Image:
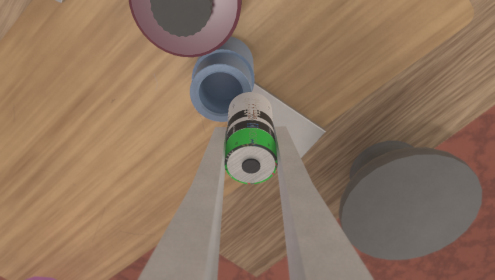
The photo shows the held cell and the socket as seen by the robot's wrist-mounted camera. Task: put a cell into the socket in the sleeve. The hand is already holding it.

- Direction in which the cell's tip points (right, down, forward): [0.00, -0.60, 0.80]
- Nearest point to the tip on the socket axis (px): (219, 100)
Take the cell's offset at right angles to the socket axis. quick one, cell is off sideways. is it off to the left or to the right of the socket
to the right
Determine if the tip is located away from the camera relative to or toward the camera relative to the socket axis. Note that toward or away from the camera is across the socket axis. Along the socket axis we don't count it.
Away
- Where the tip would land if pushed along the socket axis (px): (250, 104)
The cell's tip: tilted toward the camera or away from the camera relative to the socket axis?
Toward
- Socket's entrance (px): (220, 94)
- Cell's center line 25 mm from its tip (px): (250, 135)
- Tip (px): (250, 110)
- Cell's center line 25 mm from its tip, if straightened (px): (250, 130)
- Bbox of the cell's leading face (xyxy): [228, 91, 271, 128]
